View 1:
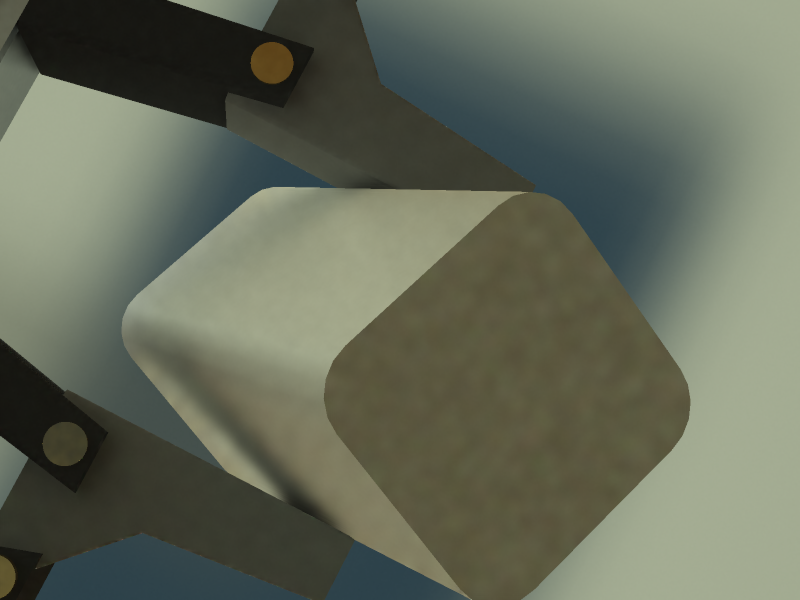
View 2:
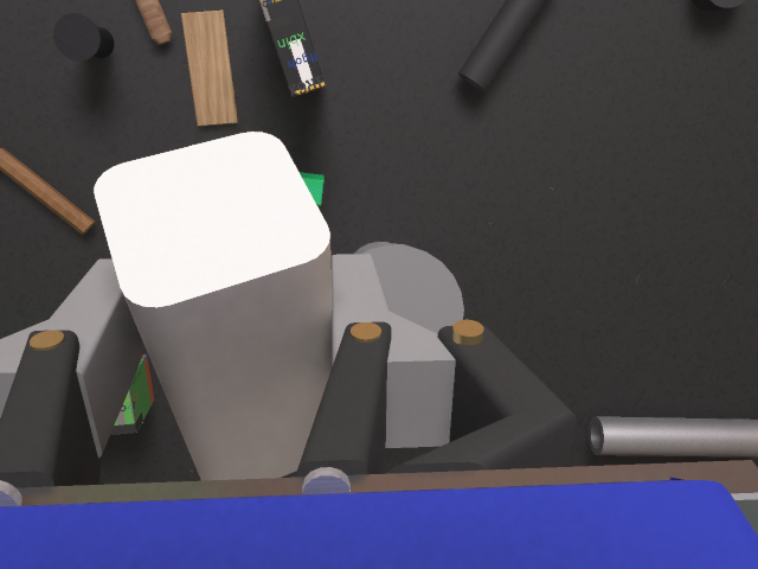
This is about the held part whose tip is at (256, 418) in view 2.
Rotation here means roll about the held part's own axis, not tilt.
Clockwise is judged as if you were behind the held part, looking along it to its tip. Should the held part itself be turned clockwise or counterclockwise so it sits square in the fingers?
Clockwise

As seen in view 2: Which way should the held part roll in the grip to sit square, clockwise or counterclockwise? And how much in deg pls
Clockwise, 21.1°

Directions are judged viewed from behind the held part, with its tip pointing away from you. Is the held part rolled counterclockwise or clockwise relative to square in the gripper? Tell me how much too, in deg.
Counterclockwise, 21.1°

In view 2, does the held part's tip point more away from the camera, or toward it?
Away

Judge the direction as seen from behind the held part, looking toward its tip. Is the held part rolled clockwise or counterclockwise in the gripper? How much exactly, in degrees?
Counterclockwise, 21.1°
